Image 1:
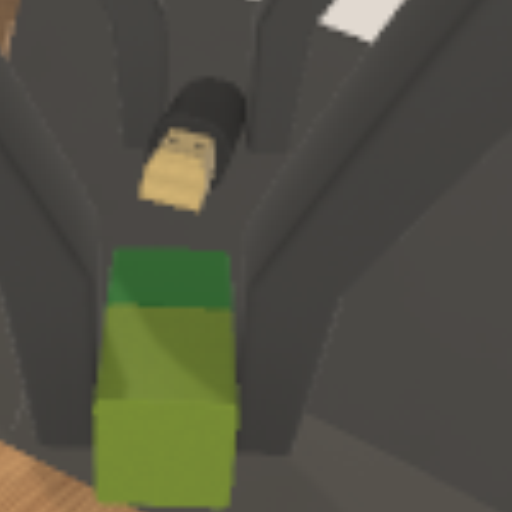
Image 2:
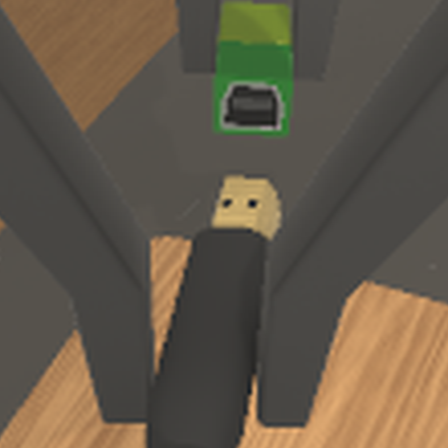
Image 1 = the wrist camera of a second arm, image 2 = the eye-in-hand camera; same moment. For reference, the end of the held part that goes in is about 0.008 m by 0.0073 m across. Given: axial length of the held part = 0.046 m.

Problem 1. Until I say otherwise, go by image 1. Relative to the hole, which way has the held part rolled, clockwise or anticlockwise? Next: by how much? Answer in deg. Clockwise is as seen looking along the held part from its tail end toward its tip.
10 degrees anticlockwise

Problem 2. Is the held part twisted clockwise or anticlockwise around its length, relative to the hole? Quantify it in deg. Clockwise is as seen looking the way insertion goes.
10 degrees anticlockwise
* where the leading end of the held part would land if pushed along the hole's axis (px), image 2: (253, 96)

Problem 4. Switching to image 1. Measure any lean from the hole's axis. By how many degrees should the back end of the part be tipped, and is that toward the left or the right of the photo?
8°, toward the left.

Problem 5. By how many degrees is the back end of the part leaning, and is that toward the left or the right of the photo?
8°, toward the right.
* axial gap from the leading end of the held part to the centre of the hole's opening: 28.7 mm

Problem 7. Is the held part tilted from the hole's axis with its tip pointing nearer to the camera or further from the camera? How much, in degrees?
6 degrees nearer

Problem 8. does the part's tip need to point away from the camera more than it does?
yes
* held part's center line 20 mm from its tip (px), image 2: (225, 296)
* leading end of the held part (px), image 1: (174, 180)
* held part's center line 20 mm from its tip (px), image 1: (194, 142)
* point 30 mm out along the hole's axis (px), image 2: (248, 212)
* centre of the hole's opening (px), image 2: (252, 106)
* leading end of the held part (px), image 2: (249, 195)
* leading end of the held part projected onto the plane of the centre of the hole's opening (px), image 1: (170, 279)

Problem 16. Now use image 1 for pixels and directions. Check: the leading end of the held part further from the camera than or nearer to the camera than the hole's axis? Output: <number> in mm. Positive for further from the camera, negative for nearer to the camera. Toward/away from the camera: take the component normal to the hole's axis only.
-2.1

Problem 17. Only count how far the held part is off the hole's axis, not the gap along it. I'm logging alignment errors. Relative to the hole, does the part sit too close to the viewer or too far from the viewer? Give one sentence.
It sits too close to the viewer.
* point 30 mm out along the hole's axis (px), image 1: (173, 190)
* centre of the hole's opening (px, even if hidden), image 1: (170, 295)
